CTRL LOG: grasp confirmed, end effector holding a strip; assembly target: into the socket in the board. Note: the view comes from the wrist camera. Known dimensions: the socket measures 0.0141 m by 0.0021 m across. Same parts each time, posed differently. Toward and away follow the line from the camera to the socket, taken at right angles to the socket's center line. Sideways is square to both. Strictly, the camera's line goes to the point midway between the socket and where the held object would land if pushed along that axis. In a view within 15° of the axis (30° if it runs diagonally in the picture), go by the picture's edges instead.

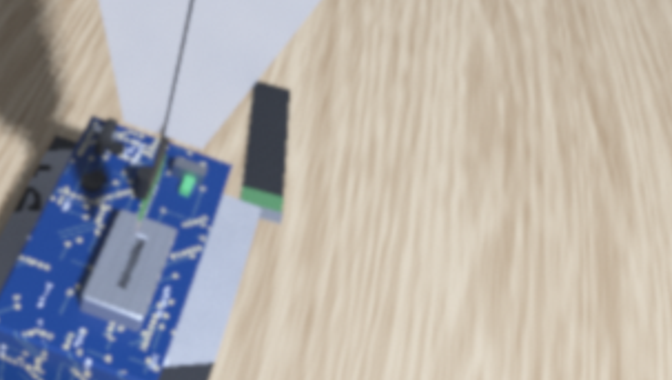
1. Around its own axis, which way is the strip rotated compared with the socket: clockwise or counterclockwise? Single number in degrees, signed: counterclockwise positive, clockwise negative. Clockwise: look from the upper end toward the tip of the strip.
0

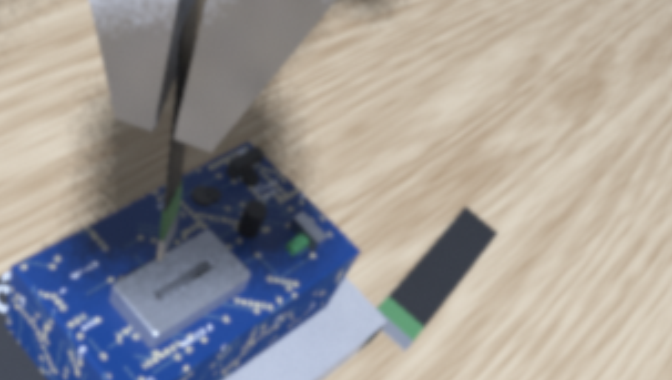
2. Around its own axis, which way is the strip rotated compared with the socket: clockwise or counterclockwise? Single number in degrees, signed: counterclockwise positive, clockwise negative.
33

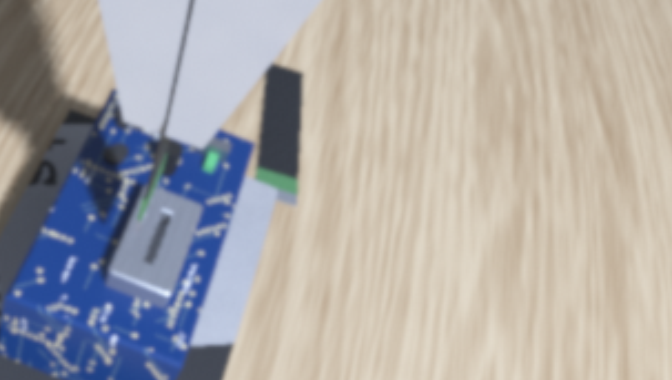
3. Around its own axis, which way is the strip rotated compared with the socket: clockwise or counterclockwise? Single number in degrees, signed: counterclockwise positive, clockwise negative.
-1

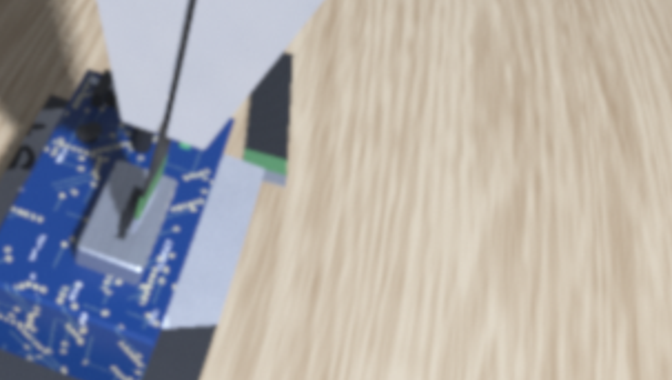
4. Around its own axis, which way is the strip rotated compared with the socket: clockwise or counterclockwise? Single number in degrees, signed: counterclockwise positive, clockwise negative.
-4

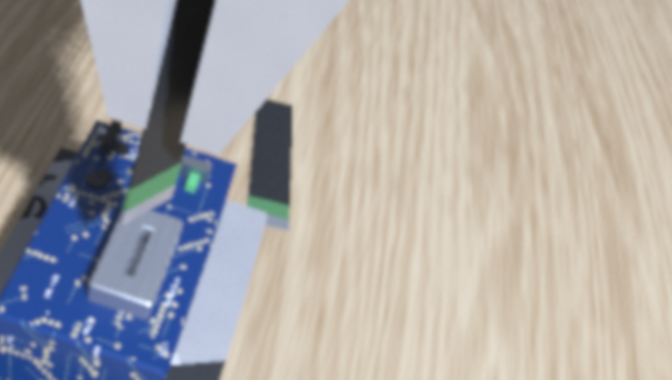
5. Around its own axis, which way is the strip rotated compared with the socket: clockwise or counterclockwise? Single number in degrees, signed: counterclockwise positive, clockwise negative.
-32

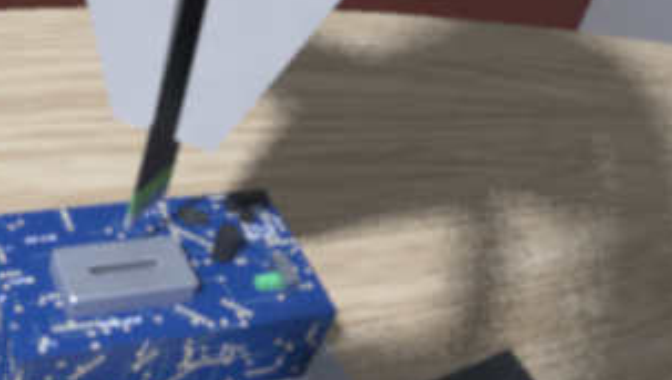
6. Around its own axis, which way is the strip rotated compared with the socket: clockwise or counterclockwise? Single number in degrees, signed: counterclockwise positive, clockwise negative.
34
